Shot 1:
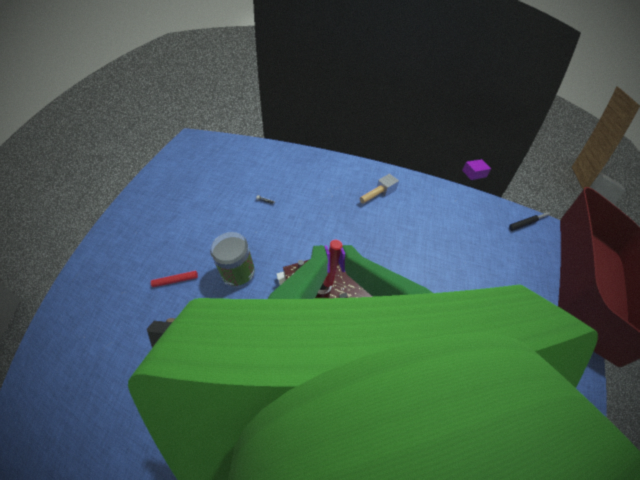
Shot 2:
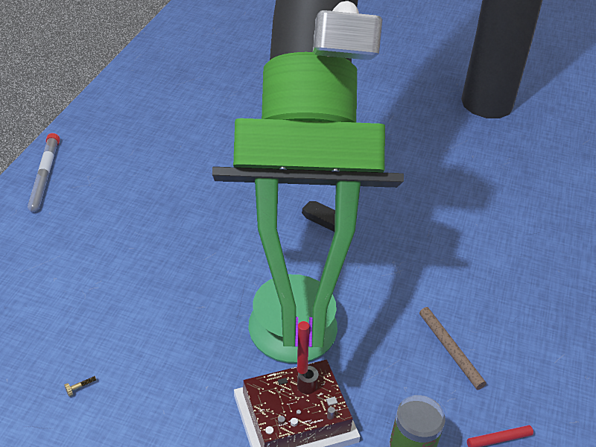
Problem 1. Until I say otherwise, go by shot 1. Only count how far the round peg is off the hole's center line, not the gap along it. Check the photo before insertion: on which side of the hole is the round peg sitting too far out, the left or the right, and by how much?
The right, 4.3 mm

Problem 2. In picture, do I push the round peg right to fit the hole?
No

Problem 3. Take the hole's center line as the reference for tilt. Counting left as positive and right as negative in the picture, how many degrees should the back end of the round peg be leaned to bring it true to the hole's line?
2°
